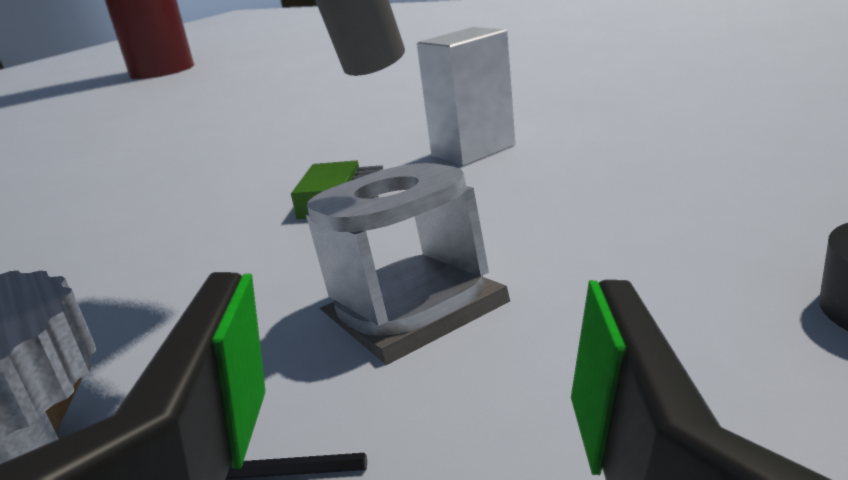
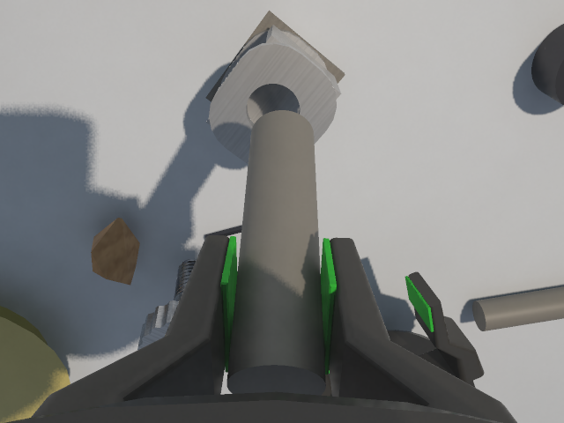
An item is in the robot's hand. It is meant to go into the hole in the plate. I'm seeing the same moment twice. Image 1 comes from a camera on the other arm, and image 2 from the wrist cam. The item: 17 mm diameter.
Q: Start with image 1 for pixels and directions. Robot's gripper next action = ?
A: Swing the item's back end 8 deg to the right and 17 deg away from the viewer, pivoting on its tip. Shift the item 0.0043 m to the left and 0.0015 m toward the viewer. Then slide it straight in.
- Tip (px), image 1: (374, 59)
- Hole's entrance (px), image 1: (386, 187)
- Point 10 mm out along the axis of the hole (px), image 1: (378, 151)
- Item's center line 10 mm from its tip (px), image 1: (360, 22)
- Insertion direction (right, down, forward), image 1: [0.20, 0.92, 0.34]
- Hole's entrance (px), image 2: (273, 110)
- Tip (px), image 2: (282, 136)
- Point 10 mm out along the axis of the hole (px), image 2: (272, 120)
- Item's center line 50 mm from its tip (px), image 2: (278, 293)
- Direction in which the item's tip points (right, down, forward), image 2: [0.02, -0.73, 0.68]
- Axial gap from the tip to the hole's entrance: 0.0336 m
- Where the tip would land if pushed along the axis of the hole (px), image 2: (282, 101)
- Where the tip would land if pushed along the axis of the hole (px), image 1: (401, 182)
